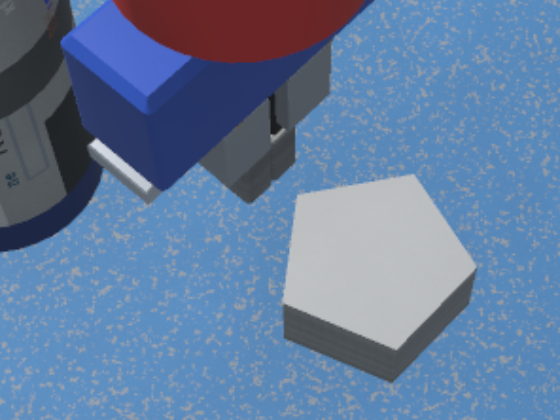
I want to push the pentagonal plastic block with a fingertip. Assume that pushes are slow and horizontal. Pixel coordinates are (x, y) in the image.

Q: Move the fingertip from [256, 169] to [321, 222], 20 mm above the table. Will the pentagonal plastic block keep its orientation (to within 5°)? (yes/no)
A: yes
